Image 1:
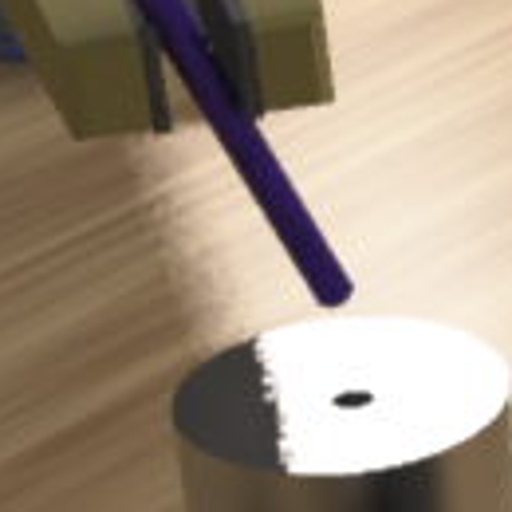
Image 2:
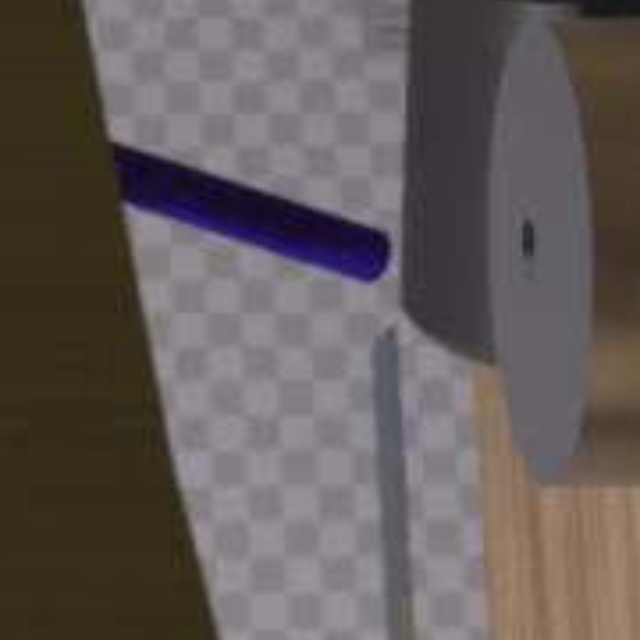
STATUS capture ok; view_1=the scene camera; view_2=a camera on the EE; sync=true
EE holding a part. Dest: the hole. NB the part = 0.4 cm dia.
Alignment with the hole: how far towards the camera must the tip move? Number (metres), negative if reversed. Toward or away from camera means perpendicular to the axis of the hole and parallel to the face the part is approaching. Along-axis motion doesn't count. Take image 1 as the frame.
+0.0016
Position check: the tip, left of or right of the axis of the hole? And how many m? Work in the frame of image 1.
Left, 0.0003 m
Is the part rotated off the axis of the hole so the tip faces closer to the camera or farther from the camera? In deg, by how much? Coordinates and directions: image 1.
Farther, 4°
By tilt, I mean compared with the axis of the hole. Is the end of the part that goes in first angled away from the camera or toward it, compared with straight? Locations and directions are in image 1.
away
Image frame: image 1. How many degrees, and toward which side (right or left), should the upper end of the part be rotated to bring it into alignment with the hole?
21° to the right
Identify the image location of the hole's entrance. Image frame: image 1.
(352, 399)
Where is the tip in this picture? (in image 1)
(338, 299)
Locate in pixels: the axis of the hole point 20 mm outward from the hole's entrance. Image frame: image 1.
(333, 224)
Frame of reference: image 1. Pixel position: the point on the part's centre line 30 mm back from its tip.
(193, 60)
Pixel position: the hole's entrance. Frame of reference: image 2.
(528, 246)
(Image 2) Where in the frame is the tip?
(383, 260)
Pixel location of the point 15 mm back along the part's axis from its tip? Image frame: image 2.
(192, 196)
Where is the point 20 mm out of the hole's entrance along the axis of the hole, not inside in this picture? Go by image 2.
(254, 249)
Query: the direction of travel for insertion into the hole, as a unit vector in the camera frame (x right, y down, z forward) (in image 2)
[1.00, -0.01, -0.02]
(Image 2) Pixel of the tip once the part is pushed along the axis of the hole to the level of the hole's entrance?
(533, 258)
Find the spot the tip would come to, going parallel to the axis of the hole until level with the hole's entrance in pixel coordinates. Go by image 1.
(349, 392)
